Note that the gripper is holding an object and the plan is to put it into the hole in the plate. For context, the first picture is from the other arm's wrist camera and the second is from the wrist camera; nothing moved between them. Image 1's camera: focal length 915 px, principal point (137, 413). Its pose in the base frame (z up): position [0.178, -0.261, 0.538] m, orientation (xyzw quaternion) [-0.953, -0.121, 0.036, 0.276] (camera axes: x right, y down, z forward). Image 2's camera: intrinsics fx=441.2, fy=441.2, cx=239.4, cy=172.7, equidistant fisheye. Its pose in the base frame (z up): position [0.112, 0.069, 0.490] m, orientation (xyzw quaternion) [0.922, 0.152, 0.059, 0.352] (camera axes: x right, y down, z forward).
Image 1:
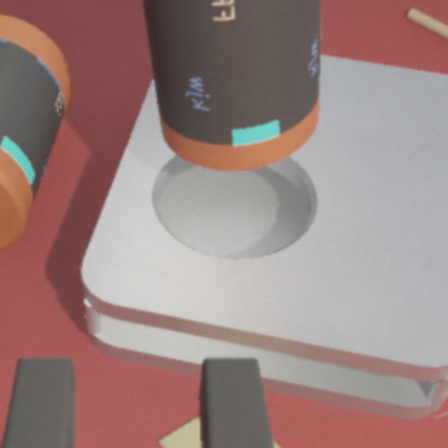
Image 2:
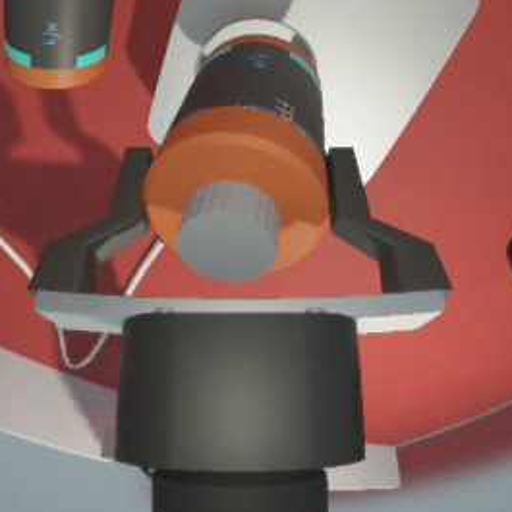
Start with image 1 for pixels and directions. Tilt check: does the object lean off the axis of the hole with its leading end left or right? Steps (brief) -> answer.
Leading end at (239, 124)
30 mm back along its center line: (234, 41)
If it were straight, that would be at (248, 44)
The difference has a component of 14.5 px left
At about 3.3 px/mm, that's 14.5 / 3.3 = 4.4 mm
Its tail end leans asin(4.4 / 30) = 8° that way, so its leading end points right
So: right
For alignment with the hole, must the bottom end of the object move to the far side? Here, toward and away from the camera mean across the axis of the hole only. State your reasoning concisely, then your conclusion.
Image 1: leading end at (239, 124), hole at (234, 196)
Image 2: leading end at (259, 91), hole at (256, 74)
Let g be the gap along the axis, d the offset away from image 1's camera, and s the offset to the right in image 1
s ≈ -1.2 mm
In image 1 it looks 23.3 mm out along the axis: 0.72 g + 0.7 d = 23.3
In image 2 it looks 7.0 mm out along the axis: 0.49 g - 0.84 d + 0.25 s = 7.0
Solving: g = 26.0 mm, d = 6.5 mm
So: no
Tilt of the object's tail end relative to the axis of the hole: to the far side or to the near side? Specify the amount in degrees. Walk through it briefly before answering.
If it were straight, the object would be seen about 50° from end-on
It's seen about 54° from end-on
Its tail end leans 54 - 50 = 4° to the far side, so its leading end points to the near side
So: far side, 4°
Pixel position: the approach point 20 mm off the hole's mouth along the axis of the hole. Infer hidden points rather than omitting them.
(239, 152)
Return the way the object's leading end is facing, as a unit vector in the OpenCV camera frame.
[0.14, 0.59, 0.80]
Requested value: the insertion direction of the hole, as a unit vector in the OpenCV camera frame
[0.00, 0.53, 0.85]
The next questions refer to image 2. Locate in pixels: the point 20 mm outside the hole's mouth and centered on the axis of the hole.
(257, 96)
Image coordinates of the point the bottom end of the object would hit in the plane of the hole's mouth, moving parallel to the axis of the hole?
(256, 62)
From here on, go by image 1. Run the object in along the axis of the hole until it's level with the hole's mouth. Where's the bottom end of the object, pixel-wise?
(232, 183)
